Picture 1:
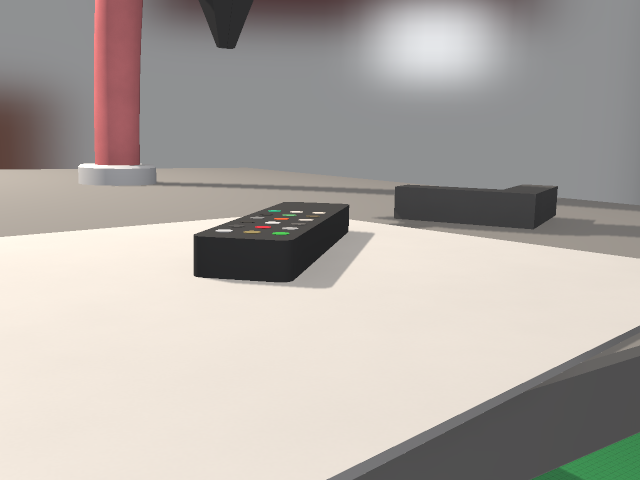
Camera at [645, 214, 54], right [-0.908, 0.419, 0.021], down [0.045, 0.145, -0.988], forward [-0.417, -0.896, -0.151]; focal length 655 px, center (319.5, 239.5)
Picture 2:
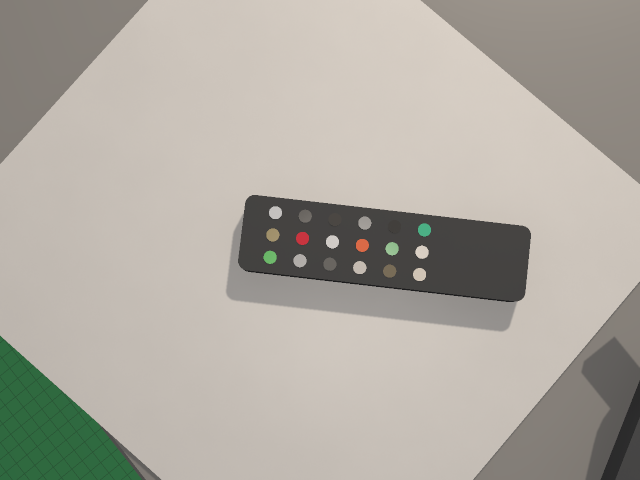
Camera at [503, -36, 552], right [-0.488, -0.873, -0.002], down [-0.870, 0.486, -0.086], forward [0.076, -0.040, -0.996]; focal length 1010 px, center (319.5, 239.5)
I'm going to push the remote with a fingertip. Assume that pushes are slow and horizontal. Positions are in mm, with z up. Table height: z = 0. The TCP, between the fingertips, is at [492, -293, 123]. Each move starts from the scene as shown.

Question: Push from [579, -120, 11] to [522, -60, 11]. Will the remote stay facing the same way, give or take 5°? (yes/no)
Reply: no

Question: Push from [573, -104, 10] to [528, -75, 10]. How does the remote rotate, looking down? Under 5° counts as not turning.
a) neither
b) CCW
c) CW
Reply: b

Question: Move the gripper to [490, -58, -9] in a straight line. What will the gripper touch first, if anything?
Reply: The remote
